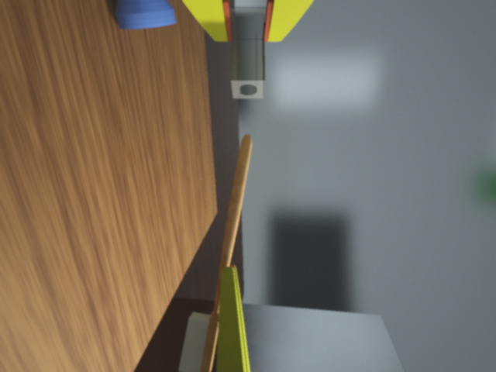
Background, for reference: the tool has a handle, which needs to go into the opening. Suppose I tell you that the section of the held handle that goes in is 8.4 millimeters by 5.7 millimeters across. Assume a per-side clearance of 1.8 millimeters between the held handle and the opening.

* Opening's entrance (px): [248, 90]
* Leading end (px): [247, 136]
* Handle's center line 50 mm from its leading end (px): [230, 231]
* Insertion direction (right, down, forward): [0.00, -0.99, 0.11]
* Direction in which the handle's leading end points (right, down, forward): [0.17, -0.96, 0.21]
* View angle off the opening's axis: 63°
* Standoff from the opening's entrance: 23.5 mm
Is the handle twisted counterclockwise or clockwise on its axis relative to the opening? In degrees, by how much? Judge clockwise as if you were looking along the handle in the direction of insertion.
Unclear from this view: probably between 22° clockwise and 7° counterclockwise. A closer look or another angle would help.
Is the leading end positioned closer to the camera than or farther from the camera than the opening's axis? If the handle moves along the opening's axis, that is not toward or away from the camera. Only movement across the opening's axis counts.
Farther
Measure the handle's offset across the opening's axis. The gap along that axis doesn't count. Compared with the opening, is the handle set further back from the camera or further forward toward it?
Further back
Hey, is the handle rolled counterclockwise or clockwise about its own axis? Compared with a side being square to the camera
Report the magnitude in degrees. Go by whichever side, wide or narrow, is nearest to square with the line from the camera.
Unclear from this view: probably between 16° clockwise and 14° counterclockwise. I'd look again from closer, or from another side.
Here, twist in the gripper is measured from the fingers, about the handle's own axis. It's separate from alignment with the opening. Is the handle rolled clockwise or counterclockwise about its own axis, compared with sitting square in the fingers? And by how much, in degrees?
Unclear from this view: probably between 25° clockwise and 5° counterclockwise. I'd look again from closer, or from another side.
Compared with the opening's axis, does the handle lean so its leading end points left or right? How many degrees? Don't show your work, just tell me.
Right, 10°
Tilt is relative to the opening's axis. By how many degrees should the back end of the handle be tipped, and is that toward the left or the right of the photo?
10°, toward the right.
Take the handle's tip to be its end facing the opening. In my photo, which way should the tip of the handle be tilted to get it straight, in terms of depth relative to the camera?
Toward the camera
